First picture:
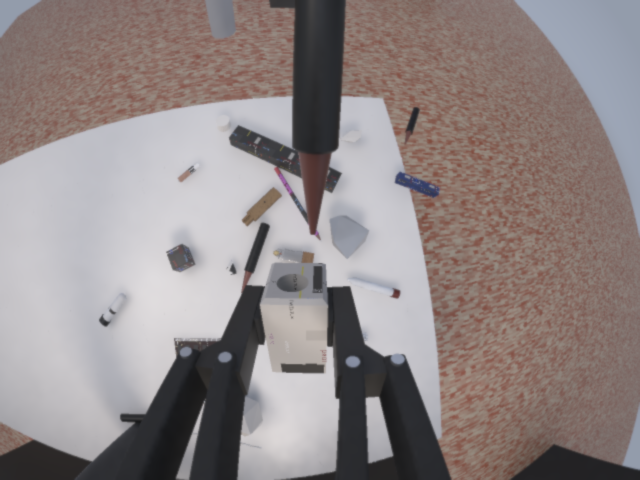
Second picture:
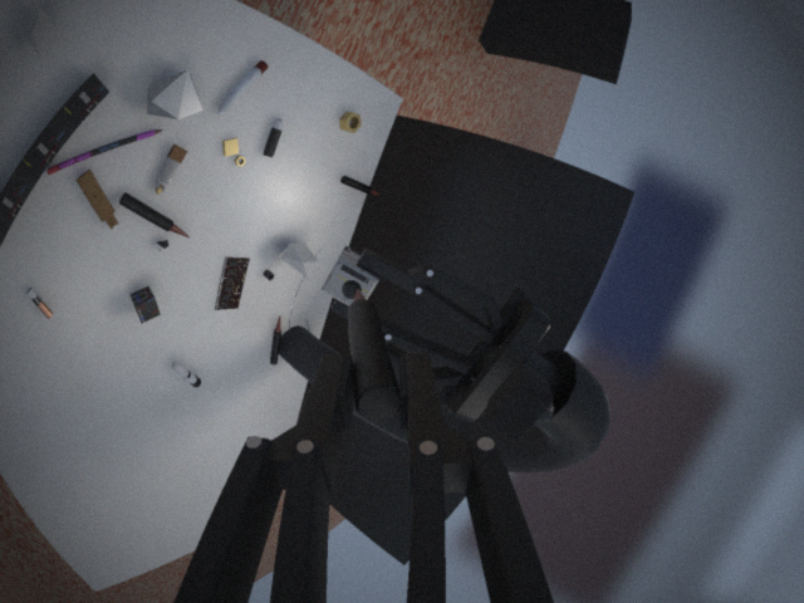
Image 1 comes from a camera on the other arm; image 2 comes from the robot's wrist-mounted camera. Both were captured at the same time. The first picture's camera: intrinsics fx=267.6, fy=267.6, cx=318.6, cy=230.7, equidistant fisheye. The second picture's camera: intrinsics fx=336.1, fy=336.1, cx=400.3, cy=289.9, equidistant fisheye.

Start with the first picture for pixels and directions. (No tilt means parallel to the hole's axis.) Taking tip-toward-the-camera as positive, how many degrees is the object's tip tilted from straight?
-7 degrees
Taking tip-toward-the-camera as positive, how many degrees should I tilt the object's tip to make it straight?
7 degrees
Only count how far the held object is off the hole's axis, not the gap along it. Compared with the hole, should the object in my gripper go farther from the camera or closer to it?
It should go farther from the camera.
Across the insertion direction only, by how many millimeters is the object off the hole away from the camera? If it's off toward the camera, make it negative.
-2.7 mm
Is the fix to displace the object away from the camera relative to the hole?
Yes
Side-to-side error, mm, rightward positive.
9.0 mm
